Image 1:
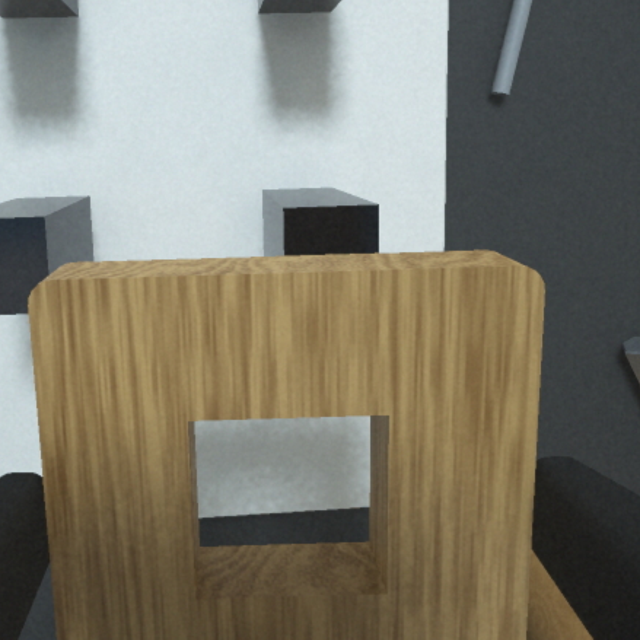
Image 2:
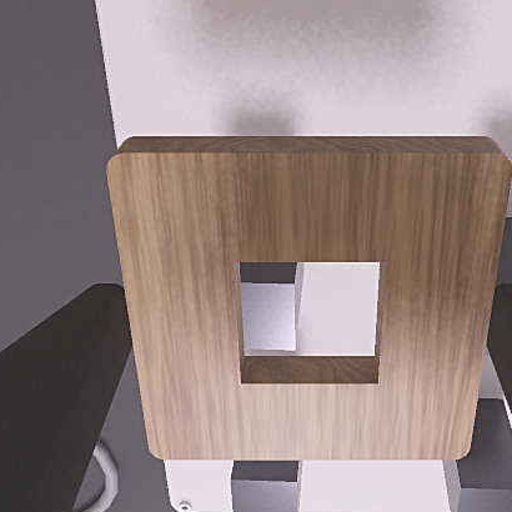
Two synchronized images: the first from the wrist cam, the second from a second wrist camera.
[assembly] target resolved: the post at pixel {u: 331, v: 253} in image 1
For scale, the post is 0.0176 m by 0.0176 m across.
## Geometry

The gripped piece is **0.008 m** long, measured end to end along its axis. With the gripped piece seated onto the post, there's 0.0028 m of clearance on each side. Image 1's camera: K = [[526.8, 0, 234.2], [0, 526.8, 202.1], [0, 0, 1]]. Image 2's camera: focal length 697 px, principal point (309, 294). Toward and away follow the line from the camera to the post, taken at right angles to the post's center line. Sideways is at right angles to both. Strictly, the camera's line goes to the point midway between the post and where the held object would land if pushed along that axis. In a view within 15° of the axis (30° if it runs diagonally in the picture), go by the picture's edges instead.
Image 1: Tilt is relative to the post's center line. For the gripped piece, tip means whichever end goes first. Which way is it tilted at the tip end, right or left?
right
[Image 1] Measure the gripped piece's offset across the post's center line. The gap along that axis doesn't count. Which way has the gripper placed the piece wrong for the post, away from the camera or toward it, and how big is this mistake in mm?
Away from the camera, 14.4 mm.
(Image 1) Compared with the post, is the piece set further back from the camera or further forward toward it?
Further back
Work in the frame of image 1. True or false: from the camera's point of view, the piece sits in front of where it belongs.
False
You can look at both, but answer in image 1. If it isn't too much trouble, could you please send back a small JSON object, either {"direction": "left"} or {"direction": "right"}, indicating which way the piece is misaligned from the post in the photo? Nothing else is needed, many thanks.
{"direction": "left"}
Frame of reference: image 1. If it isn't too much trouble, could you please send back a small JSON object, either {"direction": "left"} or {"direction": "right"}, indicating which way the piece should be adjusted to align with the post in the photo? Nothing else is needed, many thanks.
{"direction": "right"}
